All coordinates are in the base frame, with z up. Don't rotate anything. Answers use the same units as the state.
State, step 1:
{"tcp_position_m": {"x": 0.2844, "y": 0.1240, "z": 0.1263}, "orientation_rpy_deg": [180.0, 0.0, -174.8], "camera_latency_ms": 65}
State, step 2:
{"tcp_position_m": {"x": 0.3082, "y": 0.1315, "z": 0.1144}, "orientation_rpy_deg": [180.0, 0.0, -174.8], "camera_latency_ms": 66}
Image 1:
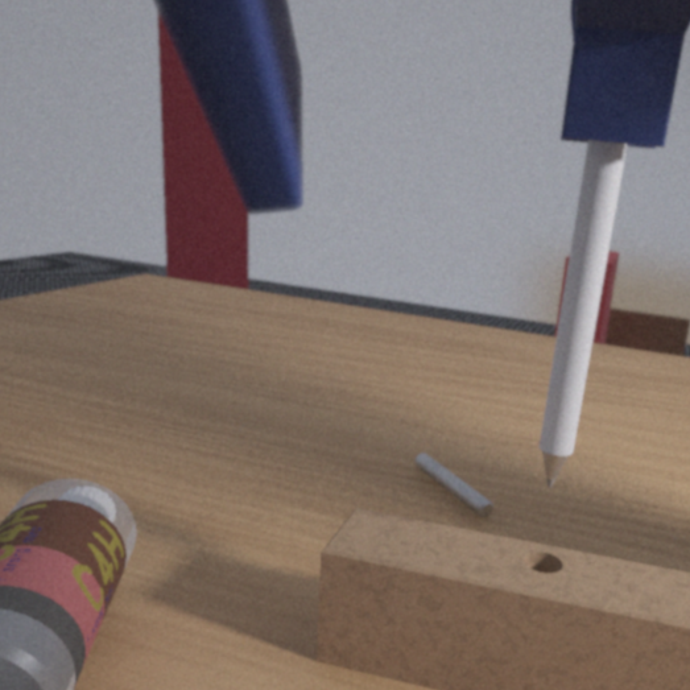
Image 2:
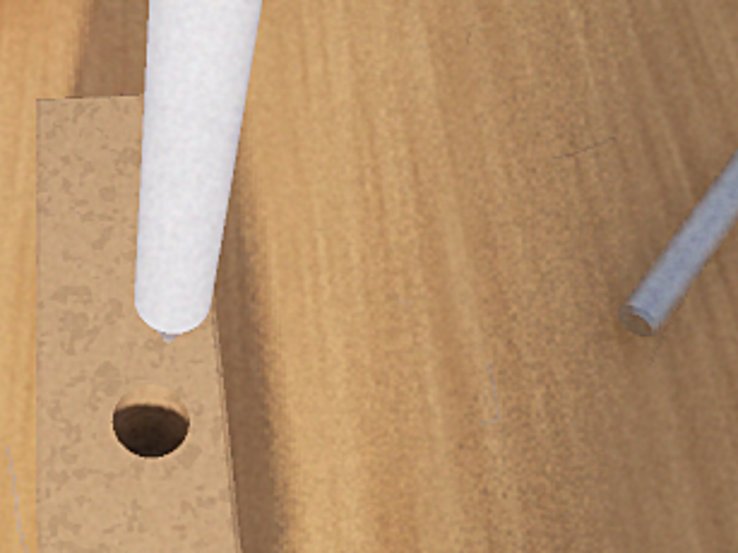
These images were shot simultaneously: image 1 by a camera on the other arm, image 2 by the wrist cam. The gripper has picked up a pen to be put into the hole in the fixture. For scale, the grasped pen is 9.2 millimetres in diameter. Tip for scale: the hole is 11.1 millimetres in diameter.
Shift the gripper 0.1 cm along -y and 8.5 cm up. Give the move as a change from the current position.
{"x": 0.0000, "y": -0.0010, "z": 0.0850}
